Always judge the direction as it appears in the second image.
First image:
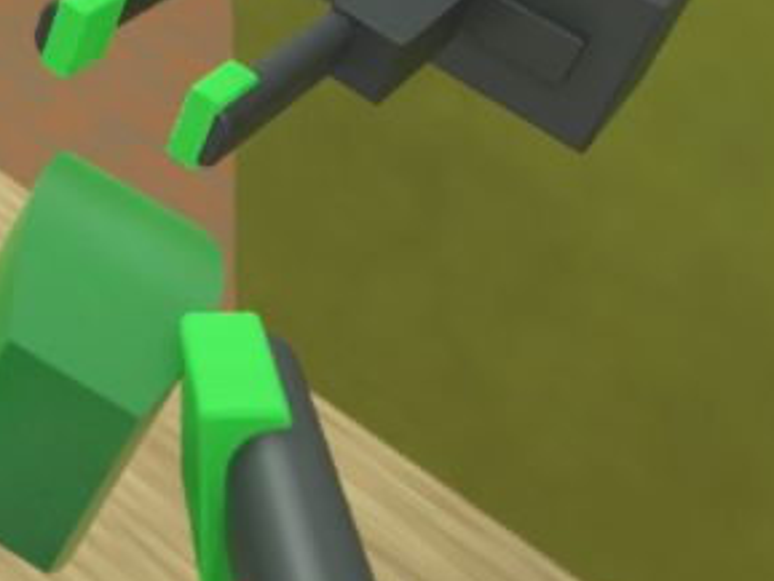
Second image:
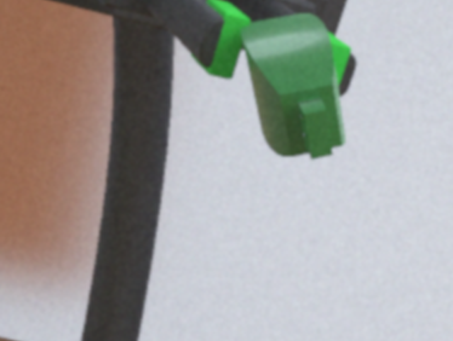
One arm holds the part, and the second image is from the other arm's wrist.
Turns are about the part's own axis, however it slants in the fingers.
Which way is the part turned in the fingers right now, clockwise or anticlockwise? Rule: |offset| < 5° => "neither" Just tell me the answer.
anticlockwise
